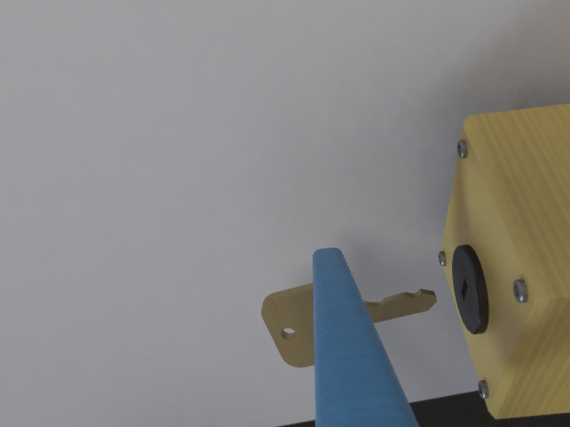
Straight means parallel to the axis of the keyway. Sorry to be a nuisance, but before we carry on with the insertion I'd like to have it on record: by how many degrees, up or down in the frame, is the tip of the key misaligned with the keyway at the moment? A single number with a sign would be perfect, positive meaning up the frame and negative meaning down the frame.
+7°

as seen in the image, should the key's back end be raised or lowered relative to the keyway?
it should be raised.

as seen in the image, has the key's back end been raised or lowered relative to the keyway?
it's been lowered.

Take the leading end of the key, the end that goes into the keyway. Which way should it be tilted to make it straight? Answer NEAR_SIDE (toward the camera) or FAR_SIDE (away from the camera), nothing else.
FAR_SIDE

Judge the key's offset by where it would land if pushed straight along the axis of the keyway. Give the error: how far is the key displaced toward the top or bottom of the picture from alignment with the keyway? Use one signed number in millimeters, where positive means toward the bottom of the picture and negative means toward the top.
+0.9 mm

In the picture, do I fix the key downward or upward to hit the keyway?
Fix it upward in the picture.
